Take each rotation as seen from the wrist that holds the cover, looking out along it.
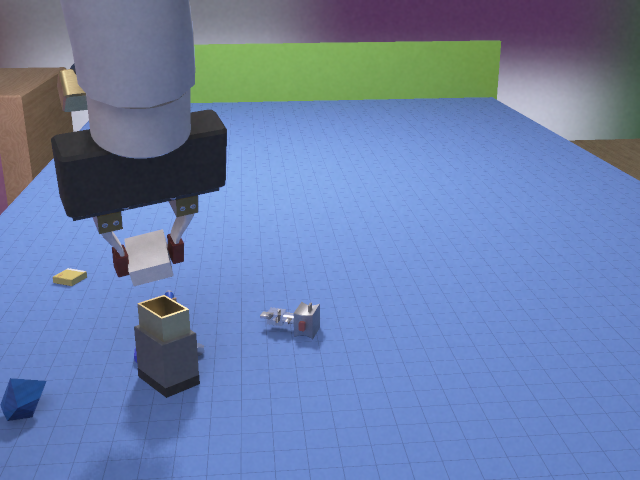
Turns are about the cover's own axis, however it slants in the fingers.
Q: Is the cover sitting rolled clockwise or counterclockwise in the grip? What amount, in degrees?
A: 11° clockwise
